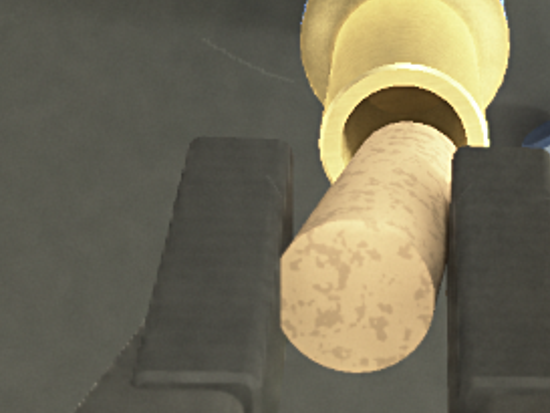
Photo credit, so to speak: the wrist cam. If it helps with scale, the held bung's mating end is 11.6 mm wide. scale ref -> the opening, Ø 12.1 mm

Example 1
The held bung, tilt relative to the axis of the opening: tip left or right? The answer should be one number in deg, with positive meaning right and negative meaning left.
7

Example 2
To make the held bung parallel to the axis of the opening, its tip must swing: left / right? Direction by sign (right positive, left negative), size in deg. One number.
-7

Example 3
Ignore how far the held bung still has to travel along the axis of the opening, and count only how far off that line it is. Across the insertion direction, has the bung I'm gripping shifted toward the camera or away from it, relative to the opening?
It has shifted away from the camera.

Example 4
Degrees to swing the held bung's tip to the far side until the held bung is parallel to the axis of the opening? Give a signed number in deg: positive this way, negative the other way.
-1

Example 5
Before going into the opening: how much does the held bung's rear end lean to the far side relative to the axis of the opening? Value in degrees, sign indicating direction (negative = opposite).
-1
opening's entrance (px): (404, 146)
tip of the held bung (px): (409, 176)
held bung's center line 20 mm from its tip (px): (378, 243)
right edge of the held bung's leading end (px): (465, 178)
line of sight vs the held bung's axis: 18°
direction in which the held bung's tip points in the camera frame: [0.00, -0.31, 0.95]

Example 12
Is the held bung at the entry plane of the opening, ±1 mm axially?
no
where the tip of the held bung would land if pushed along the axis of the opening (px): (409, 157)
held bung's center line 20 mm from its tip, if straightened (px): (409, 249)
